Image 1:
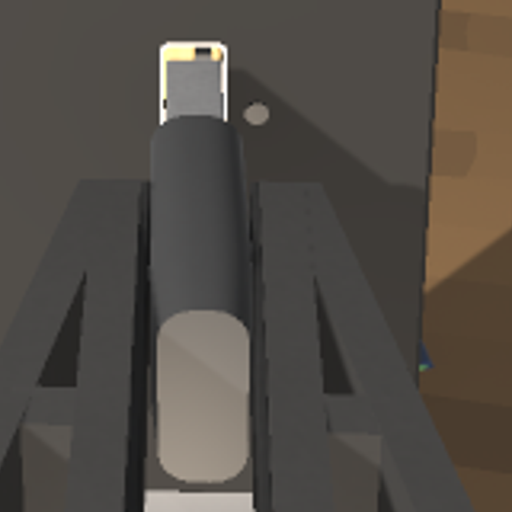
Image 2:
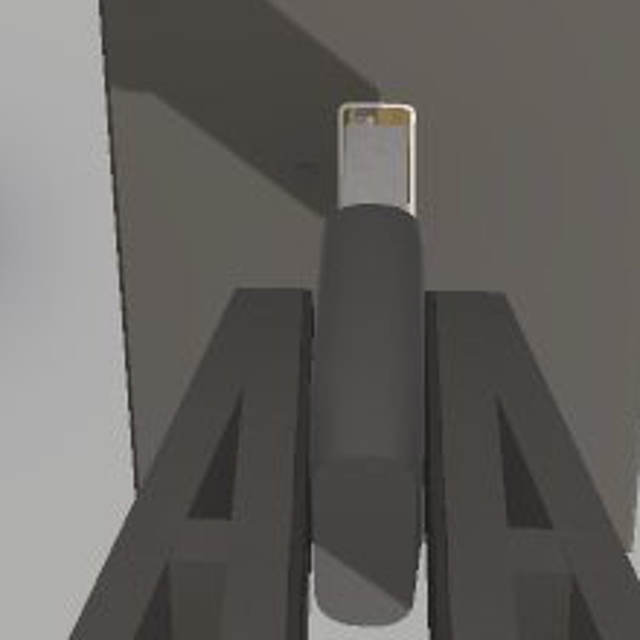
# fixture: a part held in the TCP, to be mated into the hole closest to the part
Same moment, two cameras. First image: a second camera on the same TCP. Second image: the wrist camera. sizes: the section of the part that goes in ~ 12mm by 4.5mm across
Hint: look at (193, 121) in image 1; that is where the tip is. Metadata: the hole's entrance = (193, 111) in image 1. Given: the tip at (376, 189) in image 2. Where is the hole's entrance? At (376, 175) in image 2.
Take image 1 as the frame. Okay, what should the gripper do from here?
It's lined up and straight, so slide it straight in.

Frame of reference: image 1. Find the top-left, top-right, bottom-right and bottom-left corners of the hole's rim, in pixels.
(163, 46), (223, 46), (222, 174), (164, 174)

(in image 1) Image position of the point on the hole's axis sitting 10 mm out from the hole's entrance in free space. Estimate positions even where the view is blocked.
(195, 177)

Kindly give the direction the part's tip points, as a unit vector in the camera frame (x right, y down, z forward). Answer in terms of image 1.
[0.07, -0.41, 0.91]

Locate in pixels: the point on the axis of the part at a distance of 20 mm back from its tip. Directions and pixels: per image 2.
(370, 374)

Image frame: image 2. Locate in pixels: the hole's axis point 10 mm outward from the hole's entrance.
(373, 261)

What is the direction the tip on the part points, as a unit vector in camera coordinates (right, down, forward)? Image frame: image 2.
[0.11, -0.51, 0.85]

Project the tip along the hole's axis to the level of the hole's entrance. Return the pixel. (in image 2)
(376, 176)

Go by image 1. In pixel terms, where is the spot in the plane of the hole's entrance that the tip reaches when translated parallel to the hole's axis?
(193, 111)
